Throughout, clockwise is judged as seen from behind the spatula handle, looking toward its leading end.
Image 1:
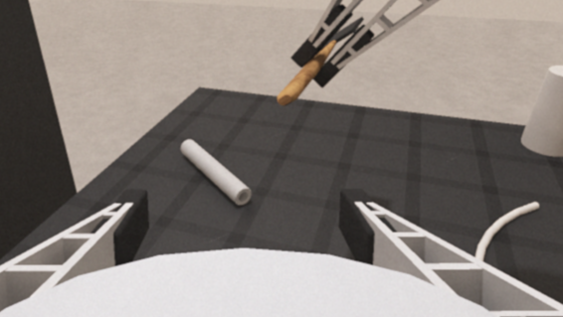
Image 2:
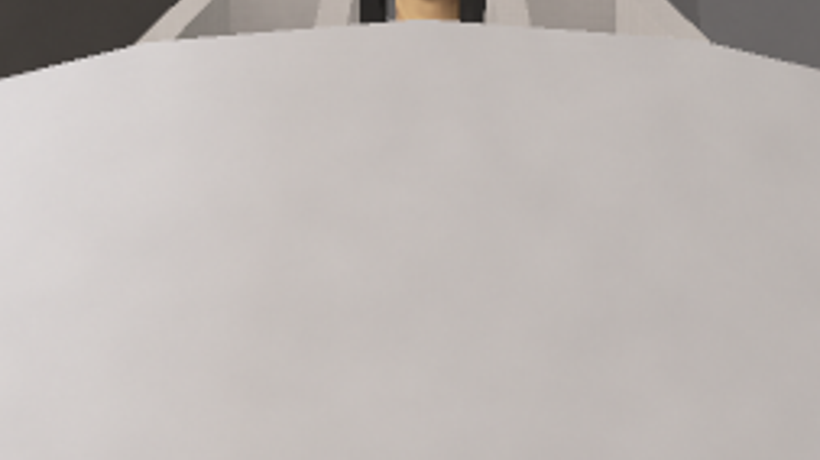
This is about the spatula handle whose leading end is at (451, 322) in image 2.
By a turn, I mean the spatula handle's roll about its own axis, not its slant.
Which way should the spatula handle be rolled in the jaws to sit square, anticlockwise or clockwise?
clockwise
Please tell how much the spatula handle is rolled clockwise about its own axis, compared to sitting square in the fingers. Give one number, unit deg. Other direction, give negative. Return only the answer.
-15
